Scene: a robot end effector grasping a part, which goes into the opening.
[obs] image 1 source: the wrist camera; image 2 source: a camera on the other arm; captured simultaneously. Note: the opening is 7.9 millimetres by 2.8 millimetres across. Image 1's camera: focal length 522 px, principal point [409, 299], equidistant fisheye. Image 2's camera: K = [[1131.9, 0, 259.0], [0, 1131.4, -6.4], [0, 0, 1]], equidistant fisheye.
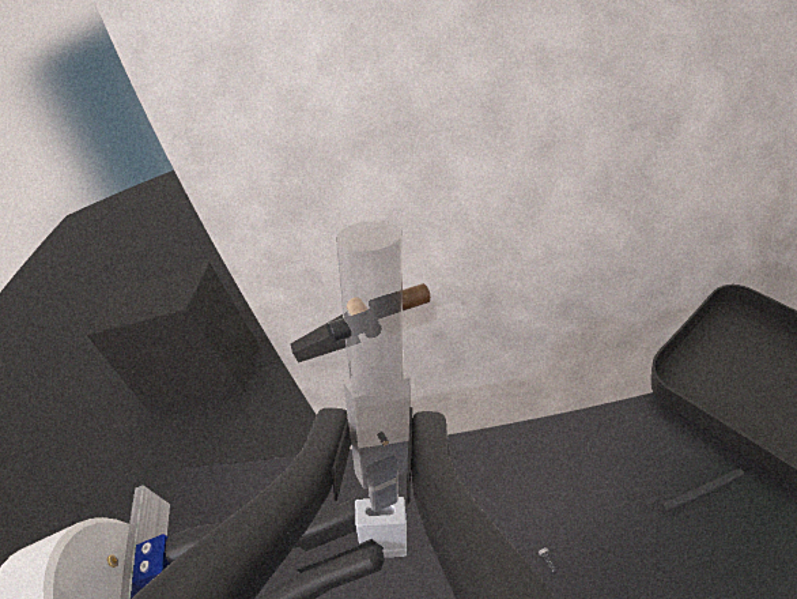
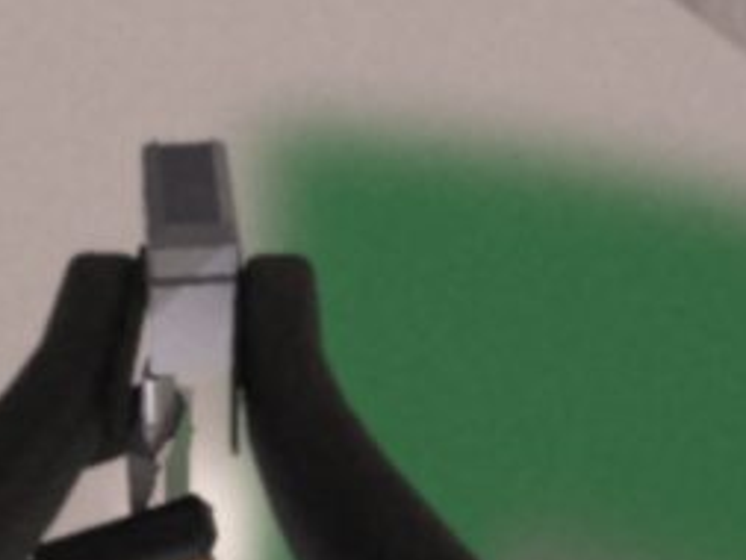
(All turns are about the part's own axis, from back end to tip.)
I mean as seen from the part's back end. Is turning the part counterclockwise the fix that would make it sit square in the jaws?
No

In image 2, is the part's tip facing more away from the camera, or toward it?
Toward
